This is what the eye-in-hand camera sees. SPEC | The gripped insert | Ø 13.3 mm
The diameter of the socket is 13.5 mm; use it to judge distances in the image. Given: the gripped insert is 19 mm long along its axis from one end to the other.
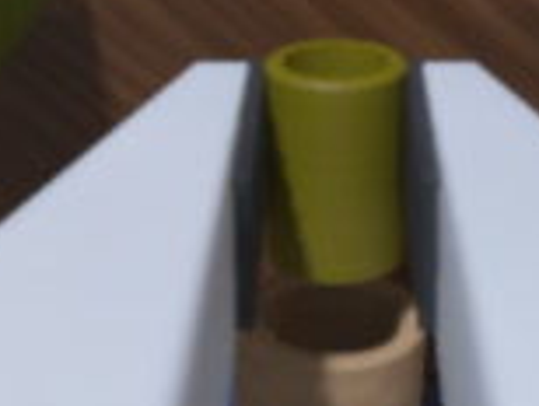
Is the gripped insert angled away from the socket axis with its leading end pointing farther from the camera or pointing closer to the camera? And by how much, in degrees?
4° closer

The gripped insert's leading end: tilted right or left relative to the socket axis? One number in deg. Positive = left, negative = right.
-3

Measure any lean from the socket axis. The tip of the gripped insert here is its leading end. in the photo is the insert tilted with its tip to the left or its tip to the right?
right
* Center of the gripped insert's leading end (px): (335, 251)
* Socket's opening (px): (332, 311)
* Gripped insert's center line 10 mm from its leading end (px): (335, 155)
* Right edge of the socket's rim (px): (400, 316)
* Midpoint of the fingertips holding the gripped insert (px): (336, 124)
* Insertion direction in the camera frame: [-0.05, 0.93, 0.36]
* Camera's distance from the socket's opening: 16.2 cm
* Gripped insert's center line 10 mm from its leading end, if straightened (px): (341, 158)
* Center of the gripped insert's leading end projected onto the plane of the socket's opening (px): (332, 311)
